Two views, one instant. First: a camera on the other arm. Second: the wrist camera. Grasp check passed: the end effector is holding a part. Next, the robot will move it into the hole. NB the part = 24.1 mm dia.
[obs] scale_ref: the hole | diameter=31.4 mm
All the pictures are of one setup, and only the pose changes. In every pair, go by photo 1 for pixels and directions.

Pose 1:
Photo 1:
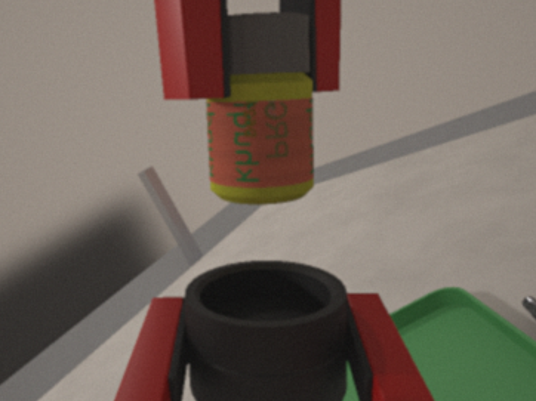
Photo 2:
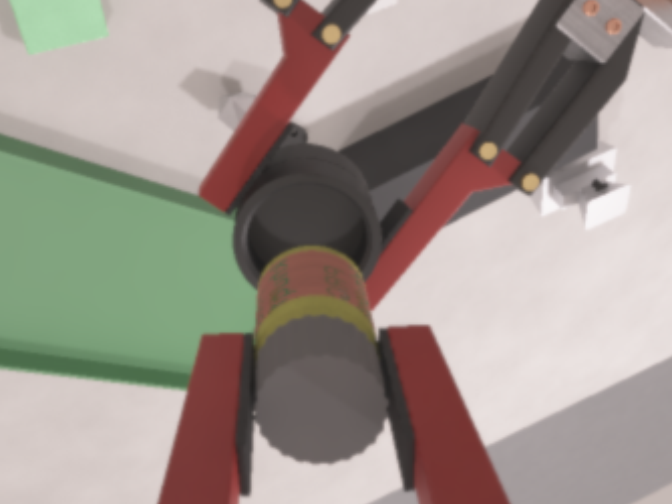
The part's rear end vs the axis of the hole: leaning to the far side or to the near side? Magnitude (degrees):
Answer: 0 degrees

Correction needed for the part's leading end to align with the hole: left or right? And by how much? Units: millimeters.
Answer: 0 mm

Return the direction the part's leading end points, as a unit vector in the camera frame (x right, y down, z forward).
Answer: [0.04, 0.99, 0.15]

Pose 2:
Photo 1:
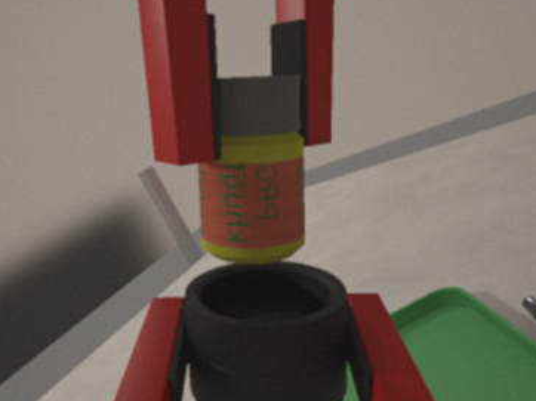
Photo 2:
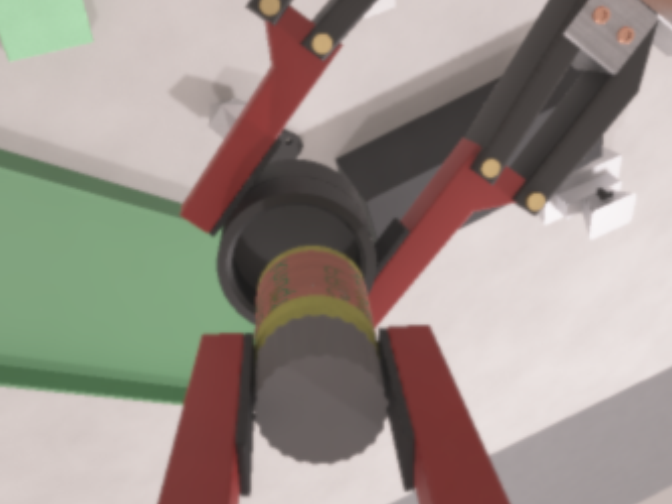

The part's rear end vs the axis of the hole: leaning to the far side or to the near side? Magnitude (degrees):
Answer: 0 degrees

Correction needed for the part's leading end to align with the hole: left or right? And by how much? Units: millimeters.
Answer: 2 mm right

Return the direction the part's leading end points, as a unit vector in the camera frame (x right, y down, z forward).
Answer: [0.04, 0.99, 0.15]
